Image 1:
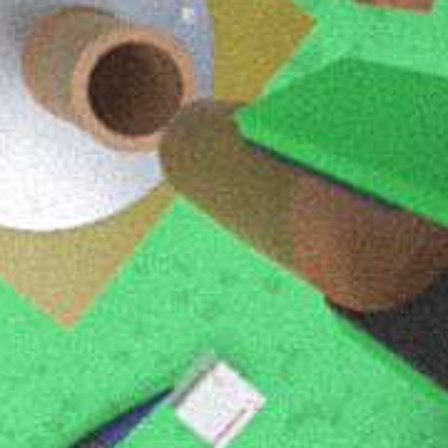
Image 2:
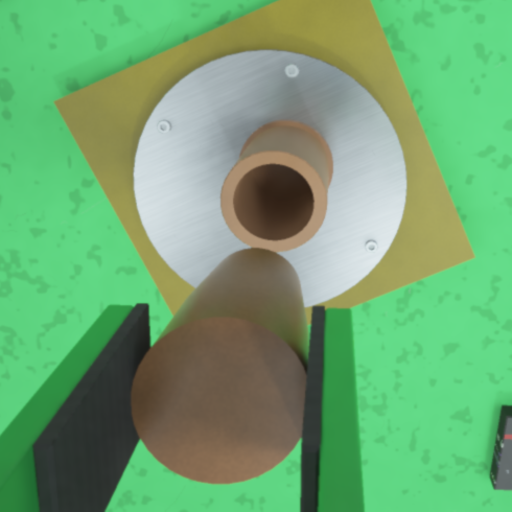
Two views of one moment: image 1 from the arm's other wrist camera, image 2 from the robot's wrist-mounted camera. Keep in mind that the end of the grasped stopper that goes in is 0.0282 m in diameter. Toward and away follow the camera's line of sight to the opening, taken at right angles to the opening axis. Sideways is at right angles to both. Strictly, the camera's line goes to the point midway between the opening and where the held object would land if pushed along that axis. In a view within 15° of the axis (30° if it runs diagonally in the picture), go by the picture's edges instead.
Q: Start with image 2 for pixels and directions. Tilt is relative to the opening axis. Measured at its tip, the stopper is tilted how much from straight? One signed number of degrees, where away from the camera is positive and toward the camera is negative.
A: +6°
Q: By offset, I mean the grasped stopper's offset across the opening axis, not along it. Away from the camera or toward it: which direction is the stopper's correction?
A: Toward the camera.
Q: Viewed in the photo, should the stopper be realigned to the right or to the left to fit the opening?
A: Left
